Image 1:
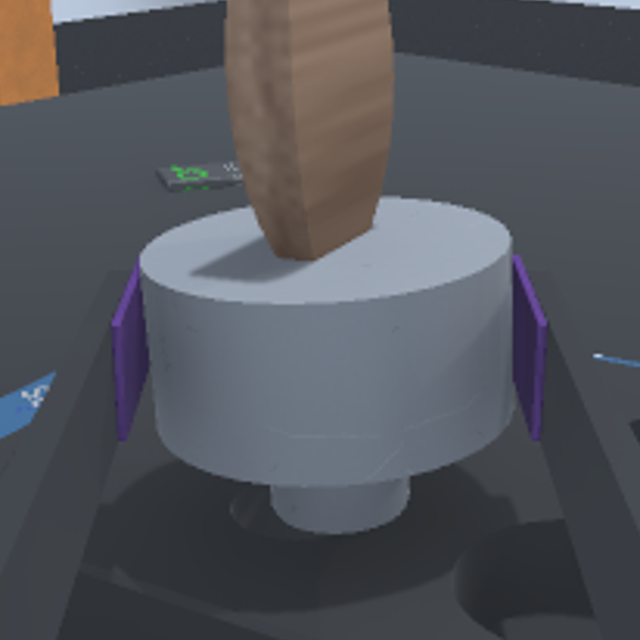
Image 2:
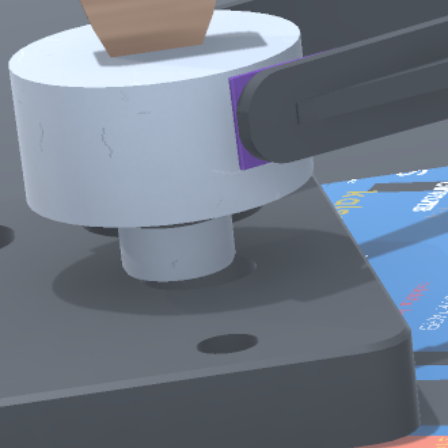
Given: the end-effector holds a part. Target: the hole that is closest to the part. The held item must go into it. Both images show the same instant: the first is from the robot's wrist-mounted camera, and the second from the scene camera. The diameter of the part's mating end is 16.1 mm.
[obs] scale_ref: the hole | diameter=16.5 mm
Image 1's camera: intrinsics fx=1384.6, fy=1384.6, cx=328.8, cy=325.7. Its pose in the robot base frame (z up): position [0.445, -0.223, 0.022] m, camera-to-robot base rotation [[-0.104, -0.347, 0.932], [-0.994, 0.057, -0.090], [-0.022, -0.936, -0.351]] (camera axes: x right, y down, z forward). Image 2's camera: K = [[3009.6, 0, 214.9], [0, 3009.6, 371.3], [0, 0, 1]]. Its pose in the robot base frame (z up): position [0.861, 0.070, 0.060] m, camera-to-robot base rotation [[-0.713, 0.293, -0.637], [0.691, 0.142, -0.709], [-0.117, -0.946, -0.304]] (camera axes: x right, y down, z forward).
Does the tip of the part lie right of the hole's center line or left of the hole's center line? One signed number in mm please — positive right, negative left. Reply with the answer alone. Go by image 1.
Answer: +5
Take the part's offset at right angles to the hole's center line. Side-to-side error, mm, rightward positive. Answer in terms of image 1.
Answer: 5 mm
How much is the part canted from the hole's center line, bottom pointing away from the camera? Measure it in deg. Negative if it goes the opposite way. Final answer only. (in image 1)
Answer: -1
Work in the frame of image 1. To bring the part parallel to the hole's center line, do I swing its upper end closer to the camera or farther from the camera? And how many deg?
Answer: closer, 1 deg
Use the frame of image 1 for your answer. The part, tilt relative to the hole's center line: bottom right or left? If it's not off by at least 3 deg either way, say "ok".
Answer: ok
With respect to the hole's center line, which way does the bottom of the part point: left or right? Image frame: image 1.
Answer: right
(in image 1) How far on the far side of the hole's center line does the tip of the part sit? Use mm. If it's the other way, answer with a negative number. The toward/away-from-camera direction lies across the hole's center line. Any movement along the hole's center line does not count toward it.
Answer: 0
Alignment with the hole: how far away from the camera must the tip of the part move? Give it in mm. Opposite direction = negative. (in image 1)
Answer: 0
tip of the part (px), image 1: (340, 502)
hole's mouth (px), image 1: (300, 505)
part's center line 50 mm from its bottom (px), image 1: (314, 74)
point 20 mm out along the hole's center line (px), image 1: (295, 346)
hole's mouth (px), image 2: (198, 272)
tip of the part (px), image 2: (179, 263)
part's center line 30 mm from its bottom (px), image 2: (155, 58)
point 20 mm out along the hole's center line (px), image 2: (180, 134)
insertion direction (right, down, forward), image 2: [0.12, 0.95, 0.30]
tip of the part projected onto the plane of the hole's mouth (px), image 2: (179, 266)
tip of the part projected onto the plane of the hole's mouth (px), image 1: (341, 505)
